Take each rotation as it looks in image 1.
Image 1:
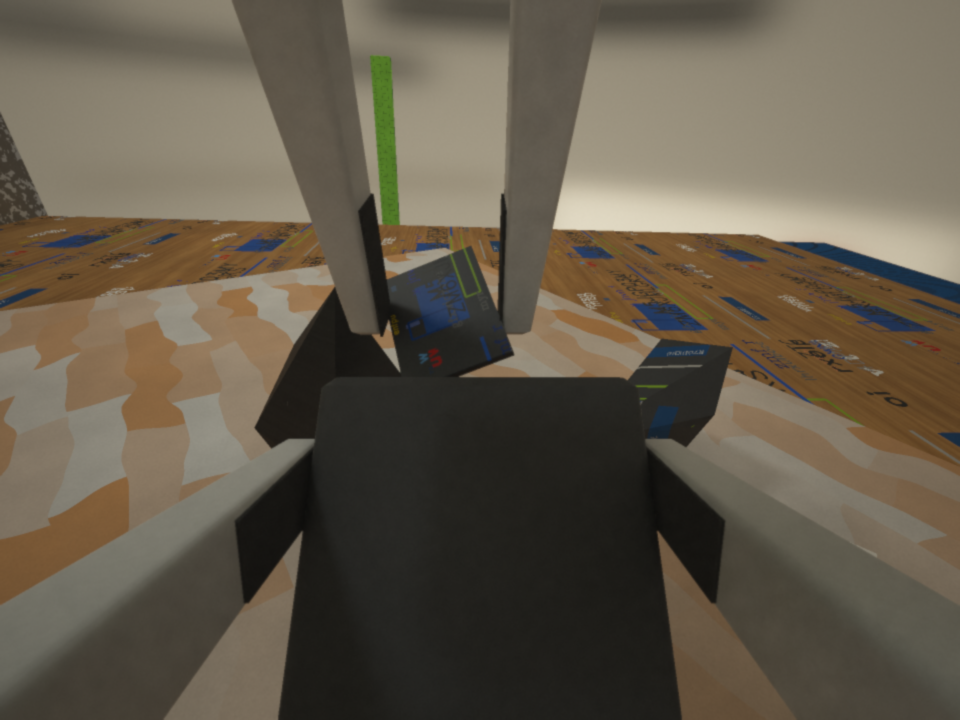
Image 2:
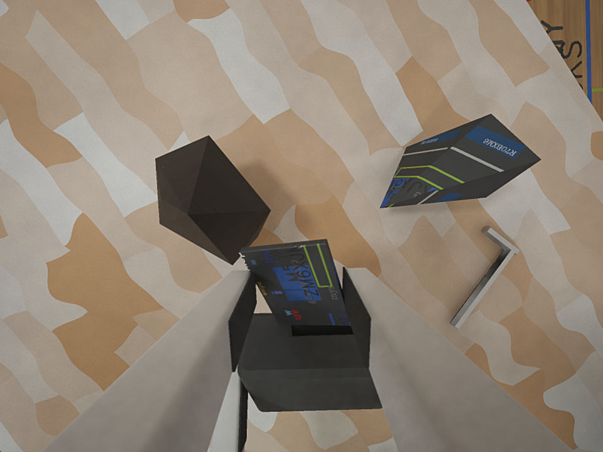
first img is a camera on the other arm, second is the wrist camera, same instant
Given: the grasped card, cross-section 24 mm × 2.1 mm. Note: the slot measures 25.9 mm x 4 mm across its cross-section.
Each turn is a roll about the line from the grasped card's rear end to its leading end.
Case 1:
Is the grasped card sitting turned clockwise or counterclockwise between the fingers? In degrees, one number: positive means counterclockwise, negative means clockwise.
14
